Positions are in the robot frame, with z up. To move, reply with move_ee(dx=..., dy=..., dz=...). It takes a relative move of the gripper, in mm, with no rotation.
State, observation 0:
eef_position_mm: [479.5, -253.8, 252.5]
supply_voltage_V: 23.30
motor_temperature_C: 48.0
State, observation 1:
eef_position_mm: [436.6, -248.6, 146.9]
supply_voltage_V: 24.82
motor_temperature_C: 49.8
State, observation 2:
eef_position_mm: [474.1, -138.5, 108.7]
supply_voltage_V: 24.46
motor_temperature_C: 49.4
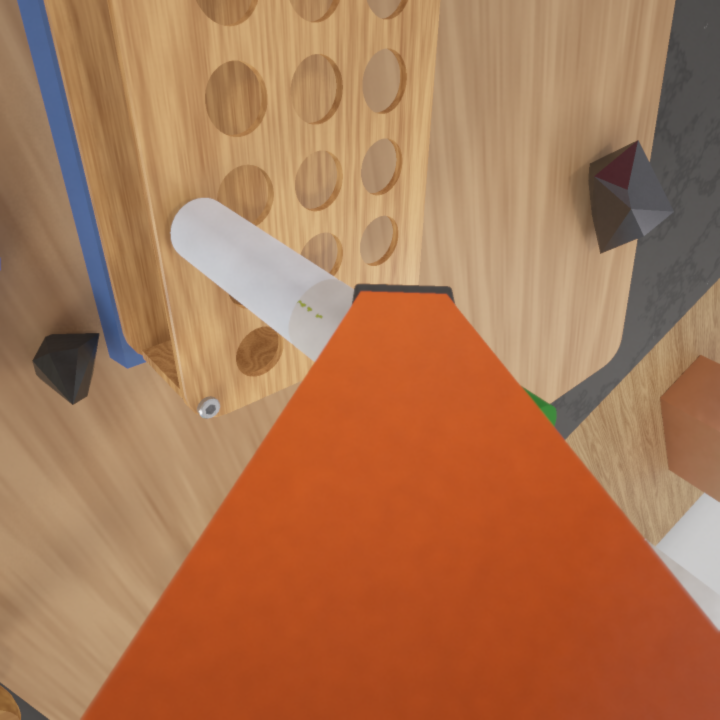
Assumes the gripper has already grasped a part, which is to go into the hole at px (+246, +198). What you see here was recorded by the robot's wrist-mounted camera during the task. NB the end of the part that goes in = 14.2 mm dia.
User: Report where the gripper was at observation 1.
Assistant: [436.6, -248.6, 146.9]
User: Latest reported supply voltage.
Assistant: 24.46 V
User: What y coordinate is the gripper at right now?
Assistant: -138.5
